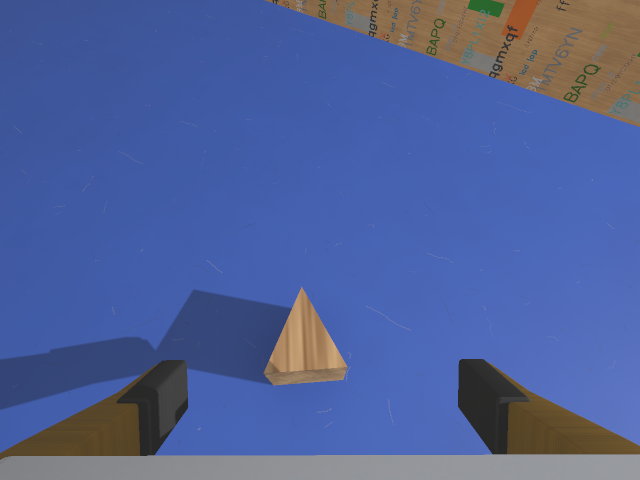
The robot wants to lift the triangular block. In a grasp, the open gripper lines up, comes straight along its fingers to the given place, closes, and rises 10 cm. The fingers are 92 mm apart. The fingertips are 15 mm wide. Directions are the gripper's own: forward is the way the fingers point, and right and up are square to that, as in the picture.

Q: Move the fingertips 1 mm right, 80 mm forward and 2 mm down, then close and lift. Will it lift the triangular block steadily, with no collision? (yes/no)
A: yes

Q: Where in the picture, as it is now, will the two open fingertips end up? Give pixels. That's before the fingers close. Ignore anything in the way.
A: [245, 319] and [402, 318]

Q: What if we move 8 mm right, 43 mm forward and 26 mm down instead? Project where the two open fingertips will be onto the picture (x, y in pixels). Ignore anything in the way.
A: [243, 391] and [436, 390]
